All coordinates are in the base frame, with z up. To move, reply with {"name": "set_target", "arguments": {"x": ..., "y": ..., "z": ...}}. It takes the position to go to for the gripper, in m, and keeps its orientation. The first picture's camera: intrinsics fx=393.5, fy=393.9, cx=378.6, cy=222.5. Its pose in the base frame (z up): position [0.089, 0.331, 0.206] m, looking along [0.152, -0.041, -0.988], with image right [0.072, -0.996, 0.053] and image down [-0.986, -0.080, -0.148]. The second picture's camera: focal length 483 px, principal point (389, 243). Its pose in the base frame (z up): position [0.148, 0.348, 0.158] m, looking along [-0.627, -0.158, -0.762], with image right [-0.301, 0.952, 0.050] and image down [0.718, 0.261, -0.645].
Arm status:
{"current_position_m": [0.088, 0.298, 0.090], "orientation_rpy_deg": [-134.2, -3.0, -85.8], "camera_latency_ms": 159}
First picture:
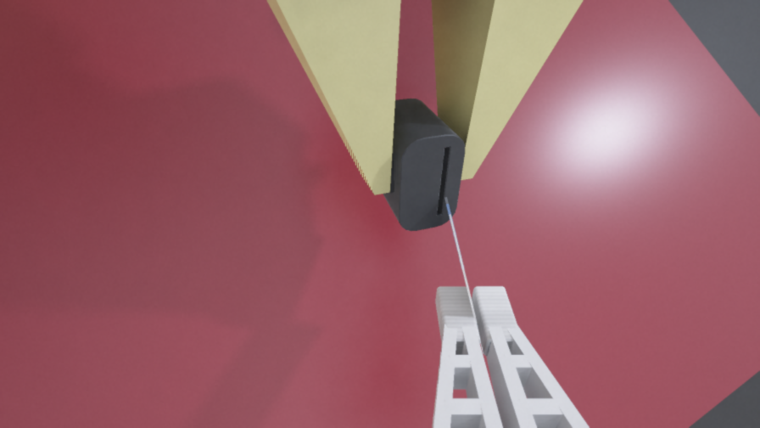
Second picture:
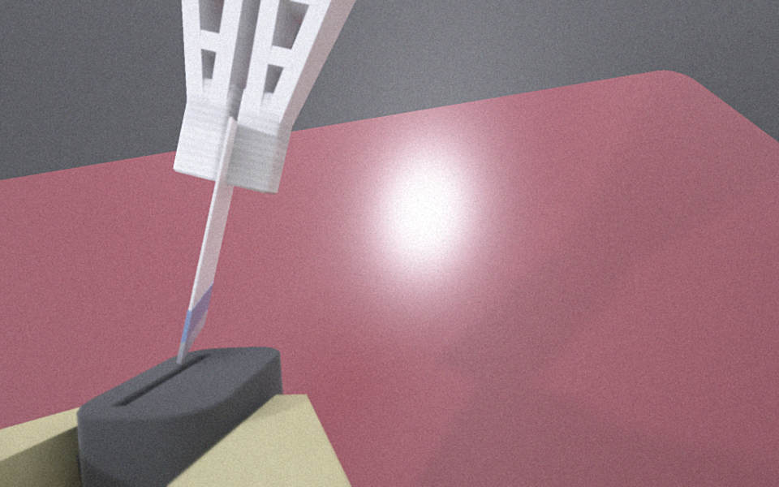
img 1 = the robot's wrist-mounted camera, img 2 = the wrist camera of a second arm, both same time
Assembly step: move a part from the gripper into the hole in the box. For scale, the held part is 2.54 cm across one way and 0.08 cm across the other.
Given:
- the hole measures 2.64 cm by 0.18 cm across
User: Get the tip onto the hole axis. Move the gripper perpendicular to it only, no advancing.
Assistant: {"name": "set_target", "arguments": {"x": 0.099, "y": 0.304, "z": 0.104}}
